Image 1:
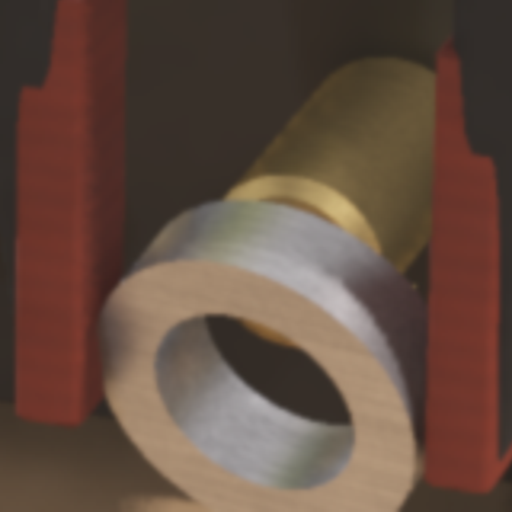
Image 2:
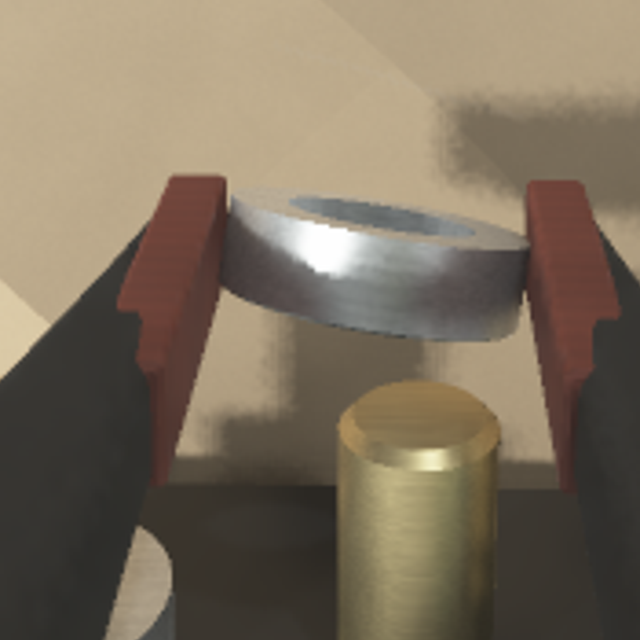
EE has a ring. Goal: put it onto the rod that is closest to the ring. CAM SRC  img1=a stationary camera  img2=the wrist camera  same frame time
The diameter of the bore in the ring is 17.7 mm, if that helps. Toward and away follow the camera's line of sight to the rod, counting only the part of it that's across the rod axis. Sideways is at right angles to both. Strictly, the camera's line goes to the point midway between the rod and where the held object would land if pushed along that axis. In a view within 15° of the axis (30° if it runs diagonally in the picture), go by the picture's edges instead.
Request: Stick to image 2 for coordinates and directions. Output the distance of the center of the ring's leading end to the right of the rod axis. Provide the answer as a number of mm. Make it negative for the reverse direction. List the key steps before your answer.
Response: Leading end at [367, 302], rod at [420, 413]
Gap along the axis ≈ 11.2 mm
Pushed straight on, it lands at [366, 411]
Its miss has a component of 53.8 px left
Scale that way ≈ 10.58 px/mm
Offset = 53.8 / 10.58 = 5.1 mm
Final answer: -5.1

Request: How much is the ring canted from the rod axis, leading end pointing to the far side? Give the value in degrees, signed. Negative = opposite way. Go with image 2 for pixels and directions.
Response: -16

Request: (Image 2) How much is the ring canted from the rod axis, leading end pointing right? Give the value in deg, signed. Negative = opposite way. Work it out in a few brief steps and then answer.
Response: Leading end at [367, 302]
10 mm back along its center line: [385, 195]
If it were straight, that would be at [368, 201]
The difference has a component of 16.6 px right
At about 10.92 px/mm, that's 16.6 / 10.92 = 1.5 mm
Its tail end leans asin(1.5 / 10) = 9° that way, so its leading end points left
Final answer: -9
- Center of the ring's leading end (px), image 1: [301, 338]
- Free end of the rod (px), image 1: [288, 268]
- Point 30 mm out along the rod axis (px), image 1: [157, 429]
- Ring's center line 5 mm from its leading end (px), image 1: [272, 378]
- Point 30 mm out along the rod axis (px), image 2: [426, 110]
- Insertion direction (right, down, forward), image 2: [-0.02, 0.96, 0.27]
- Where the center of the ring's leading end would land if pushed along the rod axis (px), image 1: [347, 280]
